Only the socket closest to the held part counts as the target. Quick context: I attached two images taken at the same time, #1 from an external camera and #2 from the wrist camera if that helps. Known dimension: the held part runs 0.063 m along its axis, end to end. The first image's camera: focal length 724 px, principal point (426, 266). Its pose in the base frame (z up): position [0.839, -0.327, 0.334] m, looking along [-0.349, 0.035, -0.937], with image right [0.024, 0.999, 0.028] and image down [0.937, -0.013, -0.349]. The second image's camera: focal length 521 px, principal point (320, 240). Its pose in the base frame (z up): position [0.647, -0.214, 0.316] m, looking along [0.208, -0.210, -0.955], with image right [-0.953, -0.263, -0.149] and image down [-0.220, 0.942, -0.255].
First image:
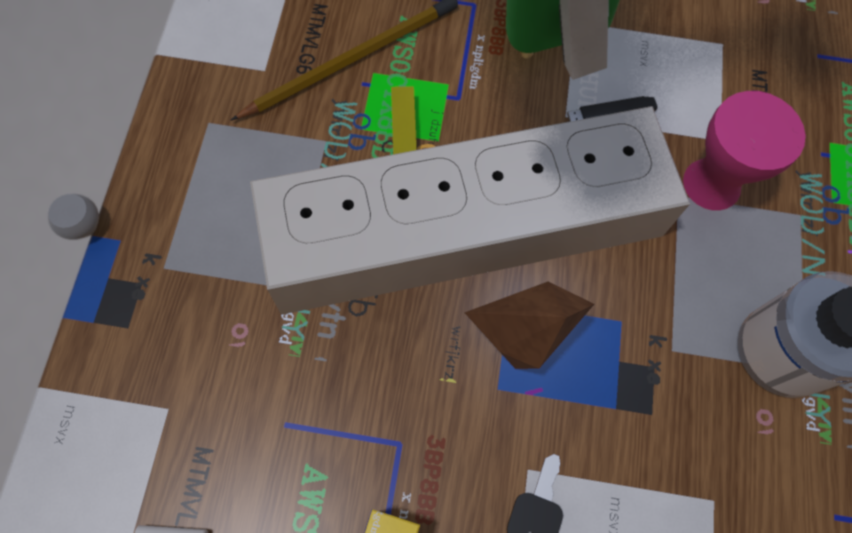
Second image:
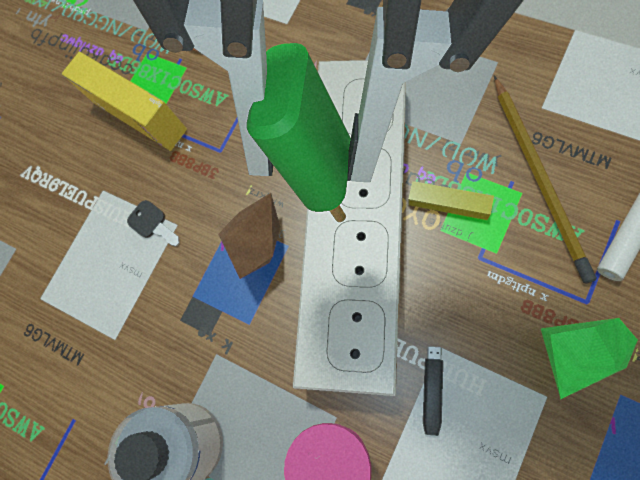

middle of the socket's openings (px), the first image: (517, 172)
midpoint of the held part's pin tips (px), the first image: (554, 45)
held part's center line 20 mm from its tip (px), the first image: (559, 19)
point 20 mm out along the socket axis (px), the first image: (524, 150)
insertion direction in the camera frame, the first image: [-0.03, 0.35, 0.94]
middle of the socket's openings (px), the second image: (360, 253)
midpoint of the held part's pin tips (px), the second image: (343, 195)
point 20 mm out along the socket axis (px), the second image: (357, 244)
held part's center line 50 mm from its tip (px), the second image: (292, 113)
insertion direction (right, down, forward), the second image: [0.15, 0.25, 0.96]
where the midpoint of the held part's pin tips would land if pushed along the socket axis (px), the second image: (361, 251)
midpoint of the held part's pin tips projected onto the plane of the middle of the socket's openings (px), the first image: (515, 171)

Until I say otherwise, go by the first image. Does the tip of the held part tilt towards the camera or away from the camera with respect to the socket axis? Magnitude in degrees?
away, 16°

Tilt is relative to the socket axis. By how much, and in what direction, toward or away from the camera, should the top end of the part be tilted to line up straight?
16° away from the camera

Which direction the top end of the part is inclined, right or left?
It is inclined to the left.

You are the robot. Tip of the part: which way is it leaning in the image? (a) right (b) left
a
